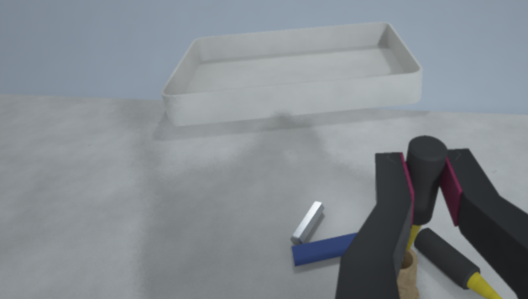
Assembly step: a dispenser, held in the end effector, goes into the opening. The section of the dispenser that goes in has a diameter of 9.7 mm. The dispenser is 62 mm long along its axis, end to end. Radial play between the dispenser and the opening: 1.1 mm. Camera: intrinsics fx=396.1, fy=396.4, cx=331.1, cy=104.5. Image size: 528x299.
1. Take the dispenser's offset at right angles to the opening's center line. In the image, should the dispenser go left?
Yes
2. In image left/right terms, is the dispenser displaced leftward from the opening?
No
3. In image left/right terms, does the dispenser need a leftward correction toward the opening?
Yes
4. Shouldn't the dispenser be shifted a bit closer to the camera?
Yes
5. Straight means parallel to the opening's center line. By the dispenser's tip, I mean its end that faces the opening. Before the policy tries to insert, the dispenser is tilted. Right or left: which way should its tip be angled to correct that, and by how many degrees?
Right, 5 degrees
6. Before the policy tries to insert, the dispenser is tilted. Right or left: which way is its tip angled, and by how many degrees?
Left, 5 degrees
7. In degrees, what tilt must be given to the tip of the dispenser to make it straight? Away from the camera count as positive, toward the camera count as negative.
-5°
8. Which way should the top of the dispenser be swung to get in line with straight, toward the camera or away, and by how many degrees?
Away from the camera, 5°
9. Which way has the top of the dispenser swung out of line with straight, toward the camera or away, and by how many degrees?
Toward the camera, 5°
